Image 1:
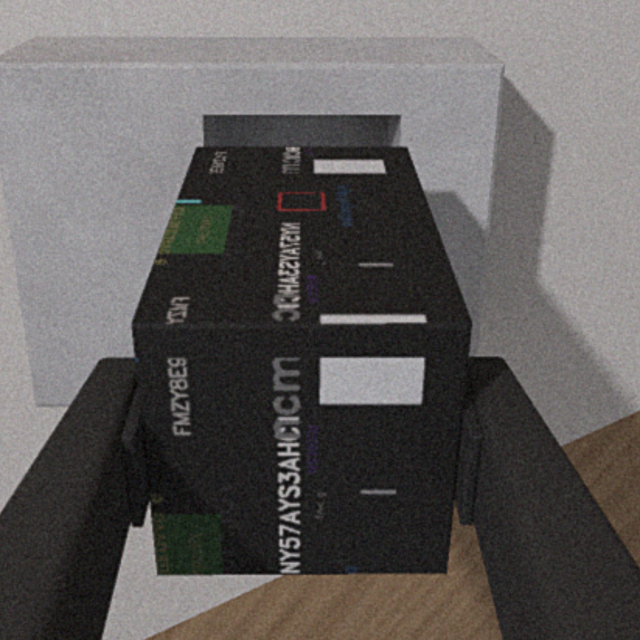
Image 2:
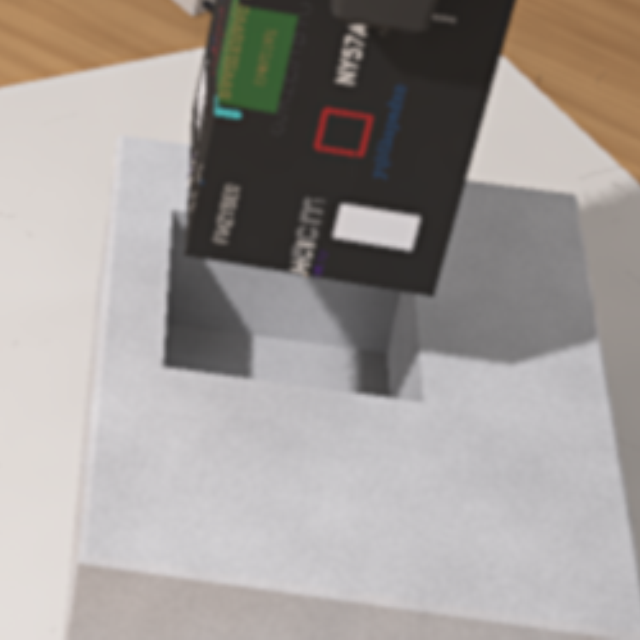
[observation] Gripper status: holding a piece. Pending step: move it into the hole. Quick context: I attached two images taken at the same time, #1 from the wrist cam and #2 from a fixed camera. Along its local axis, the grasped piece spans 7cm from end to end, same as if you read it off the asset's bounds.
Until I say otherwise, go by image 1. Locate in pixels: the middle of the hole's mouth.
(302, 208)

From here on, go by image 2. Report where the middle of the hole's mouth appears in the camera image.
(291, 301)

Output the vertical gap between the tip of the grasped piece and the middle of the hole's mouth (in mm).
21.7 mm

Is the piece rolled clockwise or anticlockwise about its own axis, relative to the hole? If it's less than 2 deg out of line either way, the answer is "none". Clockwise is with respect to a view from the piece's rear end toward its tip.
none

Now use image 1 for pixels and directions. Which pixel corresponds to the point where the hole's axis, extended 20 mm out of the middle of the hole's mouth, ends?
(302, 240)

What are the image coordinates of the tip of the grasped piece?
(302, 241)

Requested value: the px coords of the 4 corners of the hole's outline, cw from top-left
(202, 114), (401, 114), (393, 294), (211, 294)

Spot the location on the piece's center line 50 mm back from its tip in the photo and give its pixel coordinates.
(302, 376)

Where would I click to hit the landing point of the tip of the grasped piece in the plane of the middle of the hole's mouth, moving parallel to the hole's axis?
(302, 206)

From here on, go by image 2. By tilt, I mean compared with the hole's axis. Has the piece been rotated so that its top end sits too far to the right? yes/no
yes

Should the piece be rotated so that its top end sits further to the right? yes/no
no

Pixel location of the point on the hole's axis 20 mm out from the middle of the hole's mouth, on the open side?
(308, 210)

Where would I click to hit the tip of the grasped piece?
(307, 202)

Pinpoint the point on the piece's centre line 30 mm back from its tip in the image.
(341, 58)

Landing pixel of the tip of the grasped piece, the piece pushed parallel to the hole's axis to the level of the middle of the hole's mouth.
(289, 301)

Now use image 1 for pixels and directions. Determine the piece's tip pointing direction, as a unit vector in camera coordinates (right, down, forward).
[-0.01, -0.43, 0.90]

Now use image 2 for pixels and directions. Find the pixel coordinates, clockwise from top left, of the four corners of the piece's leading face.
(193, 115), (418, 152), (430, 296), (187, 256)

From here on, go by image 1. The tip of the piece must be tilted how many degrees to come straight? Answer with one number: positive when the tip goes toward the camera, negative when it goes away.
-2°

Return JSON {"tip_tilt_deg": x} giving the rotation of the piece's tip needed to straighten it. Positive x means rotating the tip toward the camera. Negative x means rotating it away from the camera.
{"tip_tilt_deg": -2}

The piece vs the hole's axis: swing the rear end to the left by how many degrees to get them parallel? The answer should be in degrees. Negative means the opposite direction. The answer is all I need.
0
